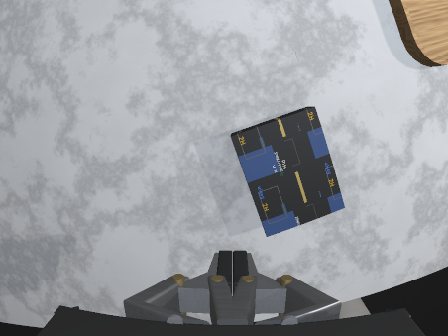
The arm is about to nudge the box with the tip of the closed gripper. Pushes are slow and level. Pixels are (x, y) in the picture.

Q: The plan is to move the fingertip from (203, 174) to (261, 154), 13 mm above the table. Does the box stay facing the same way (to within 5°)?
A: No.
